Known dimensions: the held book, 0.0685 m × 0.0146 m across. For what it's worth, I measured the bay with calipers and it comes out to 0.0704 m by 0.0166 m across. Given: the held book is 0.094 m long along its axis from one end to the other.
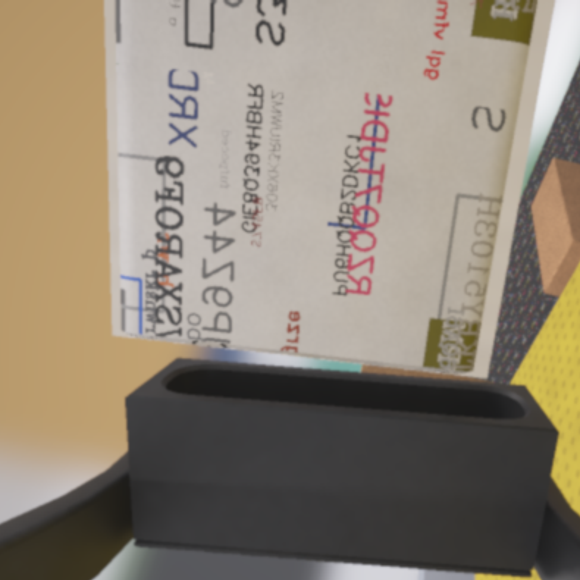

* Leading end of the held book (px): x=302, y=347
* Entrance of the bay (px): x=347, y=389
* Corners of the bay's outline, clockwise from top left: x=153, y=390, x=186, y=363, x=513, y=388, x=534, y=420
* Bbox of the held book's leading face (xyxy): [120, 322, 479, 375]
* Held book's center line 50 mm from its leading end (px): x=326, y=56
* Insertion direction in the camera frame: [-0.08, 0.96, 0.28]
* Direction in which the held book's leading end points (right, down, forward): [-0.11, 0.95, 0.27]
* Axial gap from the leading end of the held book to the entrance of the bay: 8.6 mm
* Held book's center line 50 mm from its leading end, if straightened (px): x=314, y=54
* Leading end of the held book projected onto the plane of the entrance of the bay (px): x=301, y=389

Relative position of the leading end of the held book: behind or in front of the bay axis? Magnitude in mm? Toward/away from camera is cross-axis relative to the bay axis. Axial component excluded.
In front, 1.2 mm

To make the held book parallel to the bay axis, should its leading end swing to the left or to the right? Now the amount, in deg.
Right, 2°

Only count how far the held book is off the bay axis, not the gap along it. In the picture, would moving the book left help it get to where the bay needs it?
No

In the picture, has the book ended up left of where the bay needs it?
Yes
